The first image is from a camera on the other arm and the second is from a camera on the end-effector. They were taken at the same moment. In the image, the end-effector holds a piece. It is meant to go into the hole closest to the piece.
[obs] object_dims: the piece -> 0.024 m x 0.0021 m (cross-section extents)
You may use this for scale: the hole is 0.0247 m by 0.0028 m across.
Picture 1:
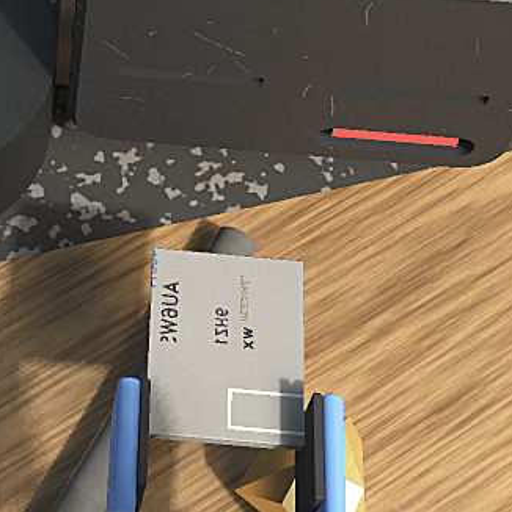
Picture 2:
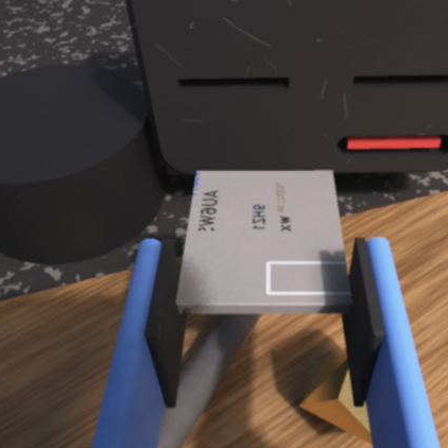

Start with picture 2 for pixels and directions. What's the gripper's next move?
Tilt the piece's back end 3° further from the camera, pivoting on its leading end. Shift the piece 6.6 mm to the left and 2.1 mm further from the camera. Then push it straight in.
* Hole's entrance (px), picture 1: (191, 76)
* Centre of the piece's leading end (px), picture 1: (227, 257)
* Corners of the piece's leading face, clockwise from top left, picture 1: (153, 247), (302, 260), (300, 266), (152, 253)
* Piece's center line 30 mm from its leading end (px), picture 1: (224, 429)
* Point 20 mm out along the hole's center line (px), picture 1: (187, 178)
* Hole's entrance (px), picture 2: (233, 84)
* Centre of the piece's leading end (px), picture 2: (264, 175)
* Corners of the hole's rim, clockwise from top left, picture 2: (177, 79), (289, 77), (289, 89), (179, 91)
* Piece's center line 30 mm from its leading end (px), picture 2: (263, 298)
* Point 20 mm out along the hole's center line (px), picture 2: (230, 136)
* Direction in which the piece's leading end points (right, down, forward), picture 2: [0.01, -0.76, 0.65]
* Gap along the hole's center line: 34.8 mm
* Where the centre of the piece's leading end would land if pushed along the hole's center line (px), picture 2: (263, 76)
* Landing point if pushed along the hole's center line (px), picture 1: (231, 74)
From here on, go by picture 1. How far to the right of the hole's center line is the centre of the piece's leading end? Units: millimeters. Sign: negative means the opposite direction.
6.8
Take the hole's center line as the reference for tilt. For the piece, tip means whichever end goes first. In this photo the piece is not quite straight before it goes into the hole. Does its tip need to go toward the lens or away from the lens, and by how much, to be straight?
Toward the lens, 3°
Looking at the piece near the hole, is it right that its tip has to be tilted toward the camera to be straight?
Yes
